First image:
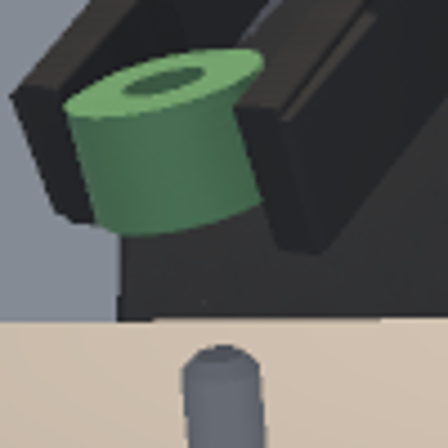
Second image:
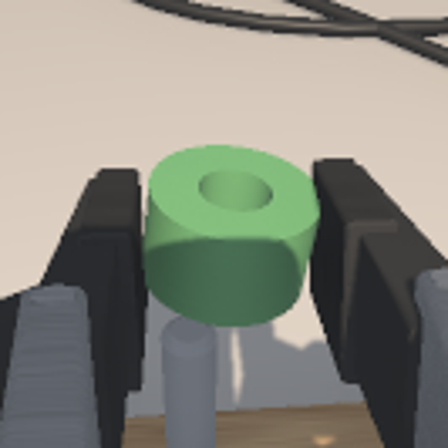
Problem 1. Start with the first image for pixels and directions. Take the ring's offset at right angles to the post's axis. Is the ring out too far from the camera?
Yes
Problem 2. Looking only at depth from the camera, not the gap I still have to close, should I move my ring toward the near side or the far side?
Toward the near side.
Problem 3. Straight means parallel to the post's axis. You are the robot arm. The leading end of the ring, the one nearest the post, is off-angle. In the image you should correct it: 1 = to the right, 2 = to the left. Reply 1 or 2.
2
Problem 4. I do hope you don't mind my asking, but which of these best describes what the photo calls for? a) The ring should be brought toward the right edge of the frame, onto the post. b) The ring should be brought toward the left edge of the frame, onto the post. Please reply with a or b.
a
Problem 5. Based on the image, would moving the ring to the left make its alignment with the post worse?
Yes
